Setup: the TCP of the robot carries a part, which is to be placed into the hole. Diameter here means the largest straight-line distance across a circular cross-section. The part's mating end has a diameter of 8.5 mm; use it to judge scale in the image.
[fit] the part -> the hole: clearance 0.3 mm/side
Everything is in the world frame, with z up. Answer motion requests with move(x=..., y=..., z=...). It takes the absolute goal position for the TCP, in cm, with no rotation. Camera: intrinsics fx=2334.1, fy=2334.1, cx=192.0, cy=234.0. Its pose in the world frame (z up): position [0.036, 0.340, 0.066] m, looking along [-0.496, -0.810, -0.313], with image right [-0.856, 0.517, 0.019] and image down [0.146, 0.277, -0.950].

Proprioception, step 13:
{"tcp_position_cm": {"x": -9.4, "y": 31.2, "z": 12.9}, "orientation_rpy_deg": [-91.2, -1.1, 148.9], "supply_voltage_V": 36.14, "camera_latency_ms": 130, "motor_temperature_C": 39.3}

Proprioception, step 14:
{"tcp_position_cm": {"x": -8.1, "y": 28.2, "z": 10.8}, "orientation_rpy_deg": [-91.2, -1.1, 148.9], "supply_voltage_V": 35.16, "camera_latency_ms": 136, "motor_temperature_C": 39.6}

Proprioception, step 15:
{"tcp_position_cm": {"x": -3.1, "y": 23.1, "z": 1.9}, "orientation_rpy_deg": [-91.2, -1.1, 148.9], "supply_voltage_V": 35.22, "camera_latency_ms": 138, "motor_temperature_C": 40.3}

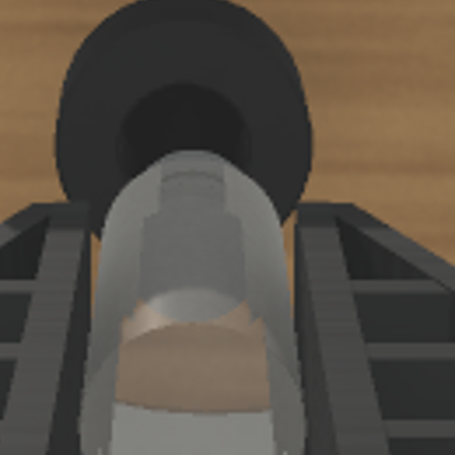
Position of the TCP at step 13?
{"x": -9.4, "y": 31.2, "z": 12.9}
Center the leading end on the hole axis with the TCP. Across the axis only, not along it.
move(x=-3.0, y=23.1, z=2.2)
